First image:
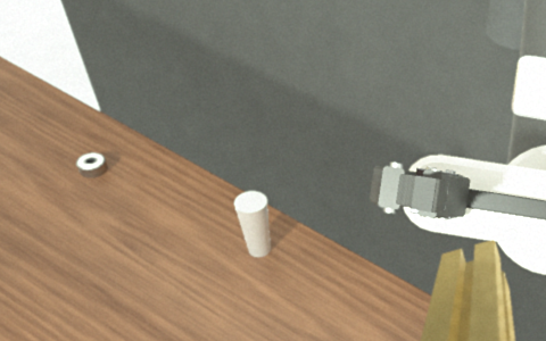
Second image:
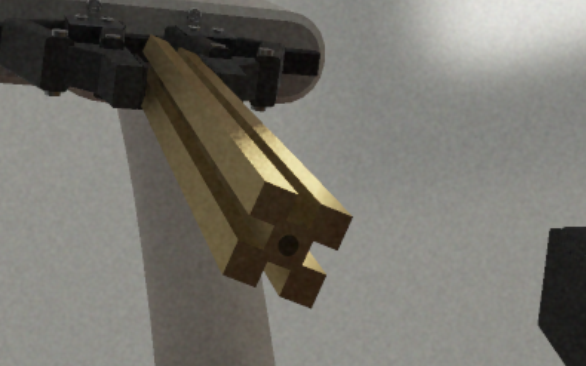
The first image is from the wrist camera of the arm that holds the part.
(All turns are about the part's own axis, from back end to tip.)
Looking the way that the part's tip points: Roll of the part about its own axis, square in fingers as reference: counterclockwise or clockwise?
counterclockwise

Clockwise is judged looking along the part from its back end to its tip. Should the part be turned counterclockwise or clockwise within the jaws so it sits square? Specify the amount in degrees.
18° clockwise

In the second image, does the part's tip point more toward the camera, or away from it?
toward
